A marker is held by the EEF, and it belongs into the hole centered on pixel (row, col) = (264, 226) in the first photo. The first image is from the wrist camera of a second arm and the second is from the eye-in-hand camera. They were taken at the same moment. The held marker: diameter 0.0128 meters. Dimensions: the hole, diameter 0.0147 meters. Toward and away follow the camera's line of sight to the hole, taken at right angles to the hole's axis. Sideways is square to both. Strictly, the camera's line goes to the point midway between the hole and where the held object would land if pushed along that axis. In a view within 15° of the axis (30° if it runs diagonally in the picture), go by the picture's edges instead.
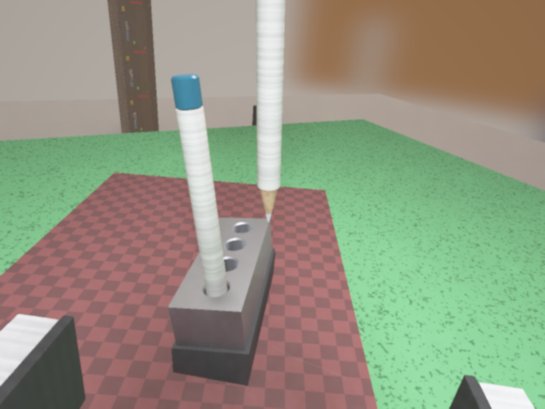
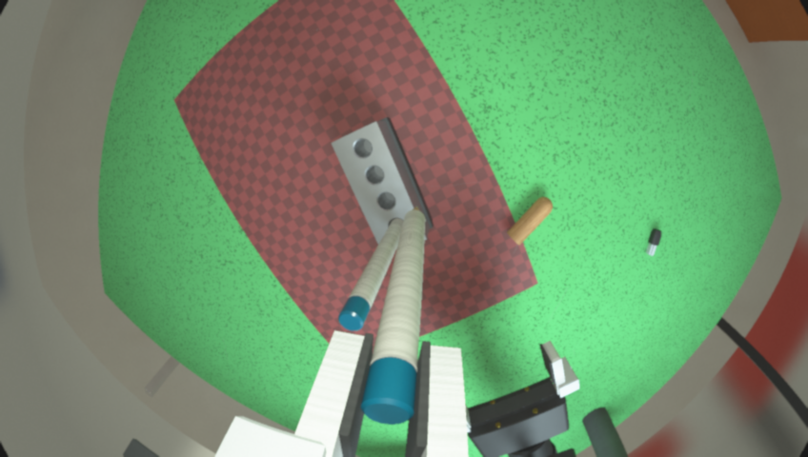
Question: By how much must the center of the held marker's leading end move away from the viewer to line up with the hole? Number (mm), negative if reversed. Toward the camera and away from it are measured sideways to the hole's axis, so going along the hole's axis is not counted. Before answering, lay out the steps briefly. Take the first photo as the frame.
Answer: The first photo: leading end at (268, 221), hole at (226, 264)
The second photo: leading end at (416, 206), hole at (386, 201)
Let g be the gap along the axis, d the offset away from the first photo's camera, and s the offset to the right in the first photo
s ≈ 28.1 mm
In the first photo it looks 20.8 mm out along the axis: 0.82 g + 0.57 d - 0.04 s = 20.8
In the second photo it looks 18.3 mm across the axis (right is positive): -0.96 d + 0.27 s = 18.3
Solving: g = 34.5 mm, d = -11.2 mm
Final answer: +11.2
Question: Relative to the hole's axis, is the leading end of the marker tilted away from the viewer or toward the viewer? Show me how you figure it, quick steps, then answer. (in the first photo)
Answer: If it were straight, the marker would be seen about 61° from end-on
It's seen about 58° from end-on
Its rear end leans 61 - 58 = 3° toward the viewer, so its leading end points away from the viewer
Final answer: away
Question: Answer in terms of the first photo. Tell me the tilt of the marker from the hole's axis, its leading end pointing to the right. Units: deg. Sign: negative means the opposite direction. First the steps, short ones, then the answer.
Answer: Leading end at (268, 221)
50 mm back along its center line: (269, 139)
If it were straight, that would be at (262, 138)
The difference has a component of 5.7 px to the right
At about 1.9 px/mm, that's 5.7 / 1.9 = 3.0 mm
Its rear end leans asin(3.0 / 50) = 3° that way, so its leading end points to the left
Final answer: -3
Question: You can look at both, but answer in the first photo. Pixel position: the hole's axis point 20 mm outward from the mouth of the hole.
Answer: (223, 237)
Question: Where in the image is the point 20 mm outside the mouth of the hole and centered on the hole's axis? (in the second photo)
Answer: (380, 209)
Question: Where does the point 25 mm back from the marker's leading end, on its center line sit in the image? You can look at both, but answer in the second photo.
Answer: (414, 220)
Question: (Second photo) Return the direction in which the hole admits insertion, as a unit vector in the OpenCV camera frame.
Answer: [0.17, -0.38, 0.91]
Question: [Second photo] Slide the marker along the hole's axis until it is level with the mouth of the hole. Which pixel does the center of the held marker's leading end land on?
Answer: (421, 193)
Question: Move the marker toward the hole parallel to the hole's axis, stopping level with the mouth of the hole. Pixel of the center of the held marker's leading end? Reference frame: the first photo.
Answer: (271, 269)
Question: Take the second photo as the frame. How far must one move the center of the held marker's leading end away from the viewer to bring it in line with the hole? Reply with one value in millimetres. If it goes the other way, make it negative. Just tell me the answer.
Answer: +21.7
